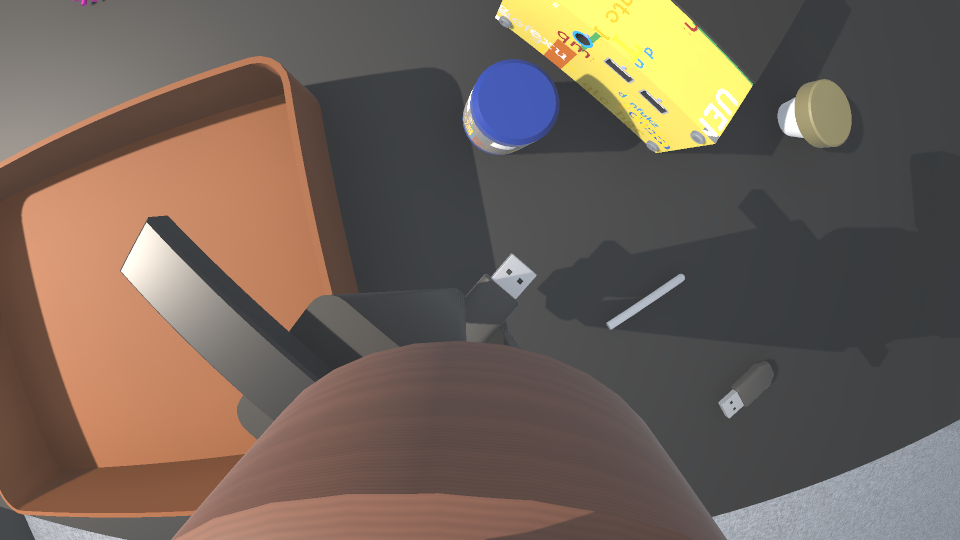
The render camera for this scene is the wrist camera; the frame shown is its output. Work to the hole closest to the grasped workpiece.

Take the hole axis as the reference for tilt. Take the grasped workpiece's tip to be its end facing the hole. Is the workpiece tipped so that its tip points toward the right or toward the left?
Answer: Its tip points toward the right.
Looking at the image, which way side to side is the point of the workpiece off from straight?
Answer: Right
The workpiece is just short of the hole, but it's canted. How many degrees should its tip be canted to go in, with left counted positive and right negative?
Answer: +4°
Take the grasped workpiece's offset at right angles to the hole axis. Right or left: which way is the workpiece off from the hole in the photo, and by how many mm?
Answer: Left, 2.3 mm
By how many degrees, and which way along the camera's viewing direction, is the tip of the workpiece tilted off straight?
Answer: 3° toward the camera
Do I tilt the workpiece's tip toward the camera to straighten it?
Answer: No.
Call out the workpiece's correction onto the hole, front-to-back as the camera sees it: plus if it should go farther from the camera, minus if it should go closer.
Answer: +3.4 mm
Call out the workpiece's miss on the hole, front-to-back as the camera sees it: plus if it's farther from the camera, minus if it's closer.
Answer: -3.4 mm
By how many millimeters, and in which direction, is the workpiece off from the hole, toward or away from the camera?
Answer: 3.4 mm toward the camera
